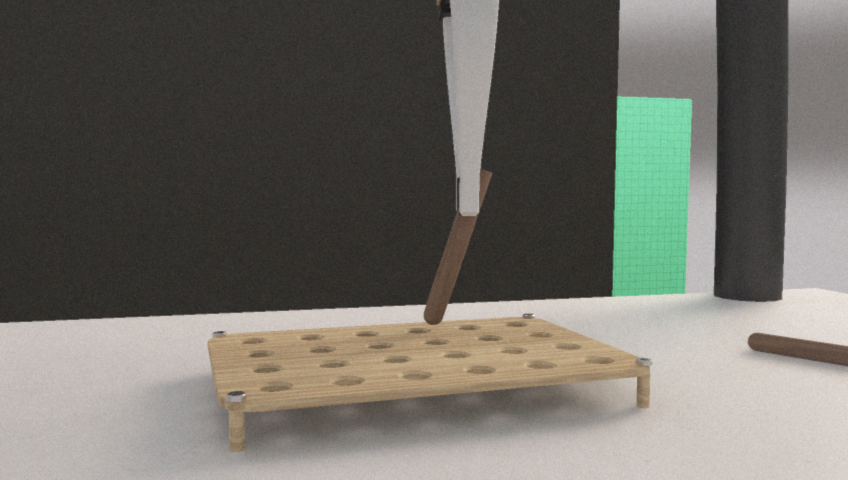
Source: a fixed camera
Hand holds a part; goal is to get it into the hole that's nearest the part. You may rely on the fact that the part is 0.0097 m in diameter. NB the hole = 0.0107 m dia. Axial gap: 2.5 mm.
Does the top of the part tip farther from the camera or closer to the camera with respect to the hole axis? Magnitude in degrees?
Closer, 1 degree
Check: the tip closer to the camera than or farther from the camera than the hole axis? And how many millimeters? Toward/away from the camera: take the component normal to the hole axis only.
Unclear from this view: somewhere between 2 mm closer and 8 mm farther. I'd look again from closer, or from another side.
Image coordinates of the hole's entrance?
(417, 330)
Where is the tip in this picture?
(430, 324)
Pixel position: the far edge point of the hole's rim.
(417, 328)
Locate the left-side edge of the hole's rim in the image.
(406, 330)
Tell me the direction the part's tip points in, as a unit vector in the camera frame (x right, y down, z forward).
[-0.31, 0.94, 0.10]
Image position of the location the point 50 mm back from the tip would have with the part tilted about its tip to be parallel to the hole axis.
(430, 219)
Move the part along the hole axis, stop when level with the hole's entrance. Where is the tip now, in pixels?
(430, 329)
